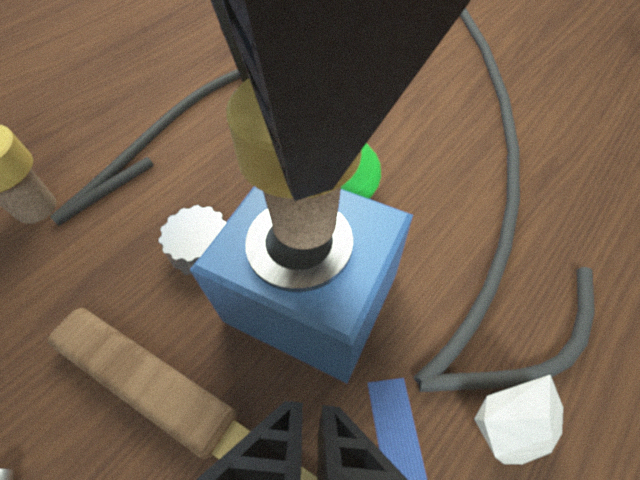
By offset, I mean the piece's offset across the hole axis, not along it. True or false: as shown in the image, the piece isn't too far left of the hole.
True
